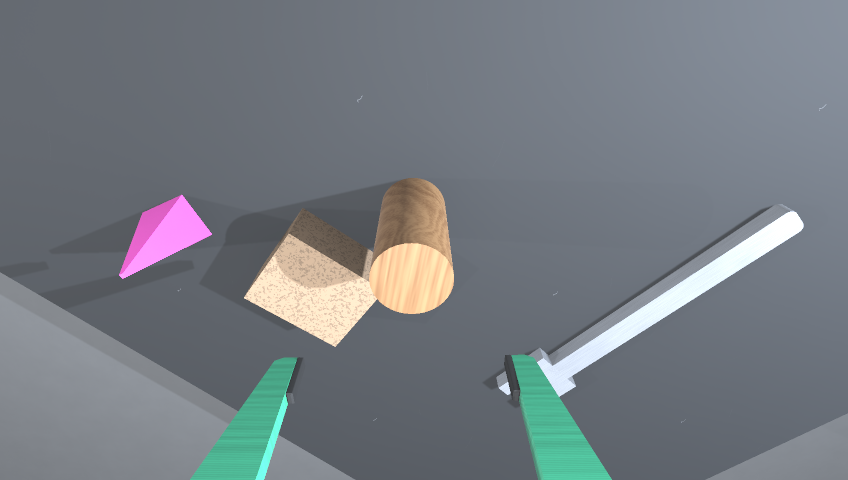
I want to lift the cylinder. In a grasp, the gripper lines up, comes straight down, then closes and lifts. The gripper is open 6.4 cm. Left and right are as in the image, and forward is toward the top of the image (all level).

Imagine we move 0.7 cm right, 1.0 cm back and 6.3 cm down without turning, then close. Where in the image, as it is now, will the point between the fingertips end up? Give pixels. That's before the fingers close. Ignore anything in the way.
(425, 276)

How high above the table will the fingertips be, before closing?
7.2 cm

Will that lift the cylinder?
Yes.
